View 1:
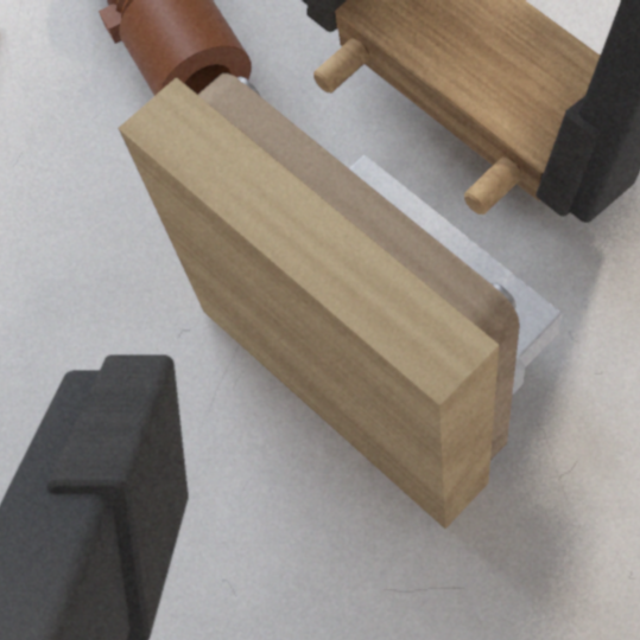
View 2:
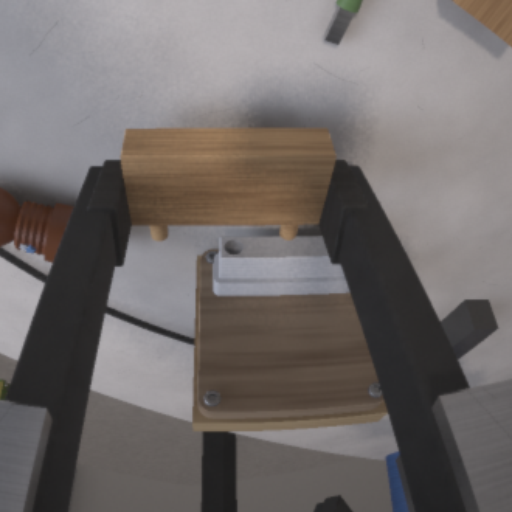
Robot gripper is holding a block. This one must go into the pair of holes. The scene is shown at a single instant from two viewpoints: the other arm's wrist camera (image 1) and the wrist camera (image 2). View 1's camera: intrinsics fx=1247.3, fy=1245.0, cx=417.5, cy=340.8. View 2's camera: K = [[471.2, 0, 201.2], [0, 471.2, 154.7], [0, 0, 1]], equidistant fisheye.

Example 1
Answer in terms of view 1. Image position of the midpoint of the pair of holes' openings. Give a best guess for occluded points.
(460, 241)
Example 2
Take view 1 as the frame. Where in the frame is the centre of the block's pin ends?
(395, 143)
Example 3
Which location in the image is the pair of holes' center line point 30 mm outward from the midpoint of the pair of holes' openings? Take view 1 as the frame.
(552, 151)
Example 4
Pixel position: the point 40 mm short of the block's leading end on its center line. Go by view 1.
(515, 31)
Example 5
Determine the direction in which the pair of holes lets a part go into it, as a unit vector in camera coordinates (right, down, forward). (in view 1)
[-0.68, 0.68, -0.26]
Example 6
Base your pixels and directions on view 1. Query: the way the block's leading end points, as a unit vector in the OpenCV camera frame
[-0.68, 0.68, -0.26]
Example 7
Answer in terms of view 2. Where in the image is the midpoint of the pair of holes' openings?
(294, 246)
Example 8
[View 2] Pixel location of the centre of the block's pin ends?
(224, 235)
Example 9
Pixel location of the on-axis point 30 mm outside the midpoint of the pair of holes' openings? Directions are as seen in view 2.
(307, 192)
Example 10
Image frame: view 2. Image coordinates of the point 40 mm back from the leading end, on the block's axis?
(228, 152)
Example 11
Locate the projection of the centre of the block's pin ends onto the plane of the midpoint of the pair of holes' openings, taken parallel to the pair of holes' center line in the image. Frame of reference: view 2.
(223, 248)
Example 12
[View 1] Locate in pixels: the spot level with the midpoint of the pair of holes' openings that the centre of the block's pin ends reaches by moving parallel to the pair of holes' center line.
(369, 167)
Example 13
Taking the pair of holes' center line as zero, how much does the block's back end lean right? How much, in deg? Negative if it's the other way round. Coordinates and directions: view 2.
0
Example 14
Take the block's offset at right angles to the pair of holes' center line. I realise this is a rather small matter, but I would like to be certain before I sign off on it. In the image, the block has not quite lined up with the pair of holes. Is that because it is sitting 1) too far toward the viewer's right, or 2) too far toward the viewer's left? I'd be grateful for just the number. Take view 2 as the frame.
2
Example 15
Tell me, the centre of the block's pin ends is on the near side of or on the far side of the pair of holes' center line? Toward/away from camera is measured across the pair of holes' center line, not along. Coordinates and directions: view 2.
Near side
